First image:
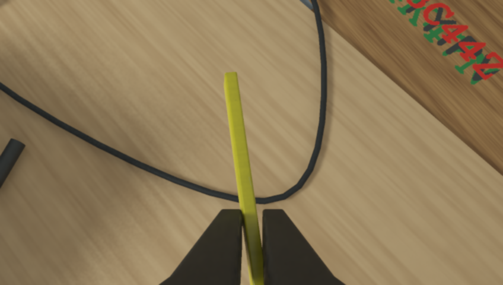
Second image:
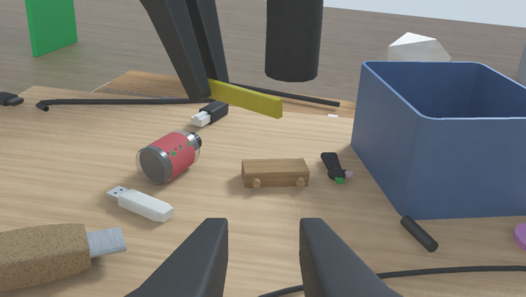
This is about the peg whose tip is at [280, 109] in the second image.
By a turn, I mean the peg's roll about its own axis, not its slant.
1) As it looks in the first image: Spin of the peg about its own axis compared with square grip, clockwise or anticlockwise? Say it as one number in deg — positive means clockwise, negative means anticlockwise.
5
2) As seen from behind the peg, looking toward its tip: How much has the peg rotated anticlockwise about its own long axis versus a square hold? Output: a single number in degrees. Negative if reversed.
-5
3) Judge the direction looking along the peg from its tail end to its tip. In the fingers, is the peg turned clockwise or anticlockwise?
clockwise
